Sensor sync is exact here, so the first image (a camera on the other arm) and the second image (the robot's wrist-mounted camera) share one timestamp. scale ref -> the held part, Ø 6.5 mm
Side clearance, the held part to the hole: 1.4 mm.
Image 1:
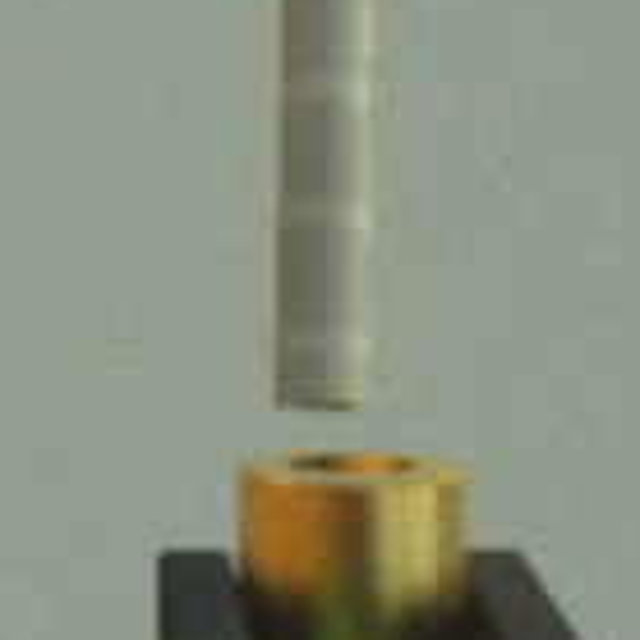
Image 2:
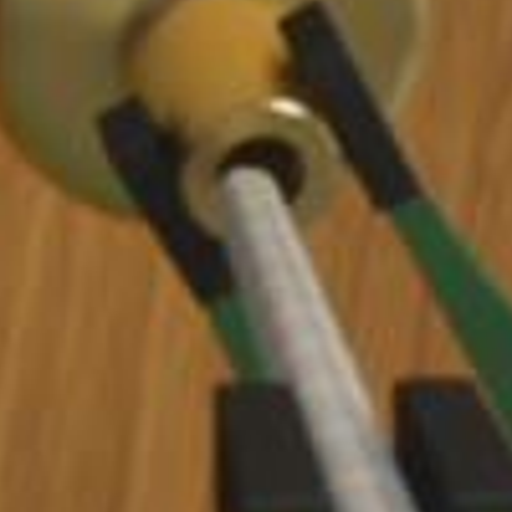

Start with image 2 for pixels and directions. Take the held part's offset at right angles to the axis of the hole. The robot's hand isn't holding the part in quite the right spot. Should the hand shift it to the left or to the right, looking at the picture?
It should shift it to the right.

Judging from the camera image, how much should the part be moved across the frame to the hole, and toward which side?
2.3 mm toward the right

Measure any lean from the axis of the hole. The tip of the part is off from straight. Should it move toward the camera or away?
toward

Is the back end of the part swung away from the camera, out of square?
No

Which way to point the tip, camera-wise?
Toward the camera.
